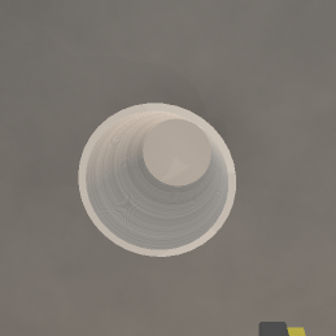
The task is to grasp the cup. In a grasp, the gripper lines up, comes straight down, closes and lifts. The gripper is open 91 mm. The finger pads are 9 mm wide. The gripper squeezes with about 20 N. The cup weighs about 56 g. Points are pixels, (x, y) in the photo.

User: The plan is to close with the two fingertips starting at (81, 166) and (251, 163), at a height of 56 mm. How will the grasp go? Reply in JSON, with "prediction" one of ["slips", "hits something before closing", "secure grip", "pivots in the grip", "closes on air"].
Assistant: {"prediction": "secure grip"}
